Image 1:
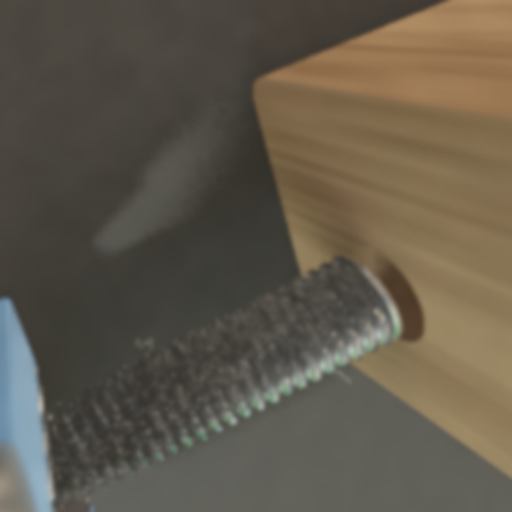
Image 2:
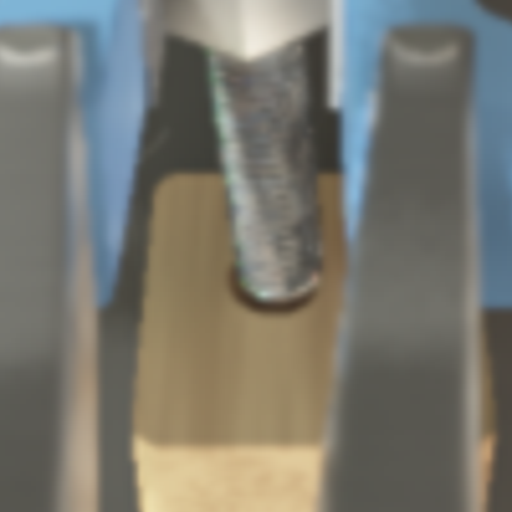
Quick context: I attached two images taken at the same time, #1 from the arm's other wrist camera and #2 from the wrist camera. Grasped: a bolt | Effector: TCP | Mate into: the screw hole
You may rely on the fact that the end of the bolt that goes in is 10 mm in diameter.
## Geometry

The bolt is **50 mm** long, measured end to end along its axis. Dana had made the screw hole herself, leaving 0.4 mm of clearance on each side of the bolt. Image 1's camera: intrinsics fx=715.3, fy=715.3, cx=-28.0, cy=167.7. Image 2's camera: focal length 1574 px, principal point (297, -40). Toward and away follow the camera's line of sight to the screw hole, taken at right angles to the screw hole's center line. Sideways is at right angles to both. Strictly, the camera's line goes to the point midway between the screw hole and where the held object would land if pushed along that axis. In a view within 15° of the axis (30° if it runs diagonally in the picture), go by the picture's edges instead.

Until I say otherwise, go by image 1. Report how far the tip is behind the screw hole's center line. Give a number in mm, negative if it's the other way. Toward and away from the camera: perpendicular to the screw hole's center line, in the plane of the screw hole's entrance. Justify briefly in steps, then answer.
Image 1: tip at (367, 296), screw hole at (385, 293)
Image 2: tip at (280, 267), screw hole at (274, 278)
Let g be the gap along the axis, d the offset away from image 1's camera, and s the offset downward in image 1
s ≈ -0.5 mm
In image 1 it looks 1.5 mm out along the axis: 0.89 g + 0.45 d = 1.5
In image 2 it looks 0.6 mm across the axis (right is positive): -0.57 d - 0.82 s = 0.6
Solving: g = 1.9 mm, d = -0.3 mm
=> -0.3

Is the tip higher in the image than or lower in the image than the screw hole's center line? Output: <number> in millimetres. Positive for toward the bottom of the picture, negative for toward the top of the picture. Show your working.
Tip at (367, 296), screw hole at (385, 293)
Gap along the axis ≈ 2.0 mm
Pushed straight in, it lands at (384, 288)
Its miss has a component of 4.9 px toward the top of the picture
Scale that way ≈ 10.36 px/mm
Offset = 4.9 / 10.36 = 0.5 mm
=> -0.5

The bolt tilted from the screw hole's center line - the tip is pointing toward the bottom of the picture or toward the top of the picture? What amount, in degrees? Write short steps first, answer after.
Tip at (367, 296)
30 mm back along its center line: (112, 427)
If it were straight, that would be at (105, 410)
The difference has a component of 18.6 px toward the bottom of the picture
At about 10.56 px/mm, that's 18.6 / 10.56 = 1.8 mm
Its tail end leans asin(1.8 / 30) = 3° that way, so its tip points toward the top of the picture
=> up, 3°

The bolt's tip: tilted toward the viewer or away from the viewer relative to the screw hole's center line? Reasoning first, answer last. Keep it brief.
If it were straight, the bolt would be seen about 64° from end-on
It's seen about 66° from end-on
Its tail end leans 66 - 64 = 2° away from the viewer, so its tip points toward the viewer
=> toward
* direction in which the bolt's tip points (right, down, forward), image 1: [0.90, -0.44, 0.05]
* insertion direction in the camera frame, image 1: [0.92, -0.38, 0.06]
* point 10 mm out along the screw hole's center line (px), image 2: (273, 217)
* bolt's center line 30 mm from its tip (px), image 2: (258, 69)
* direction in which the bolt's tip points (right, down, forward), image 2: [0.07, 0.78, 0.62]
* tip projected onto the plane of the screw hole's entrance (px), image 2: (280, 278)
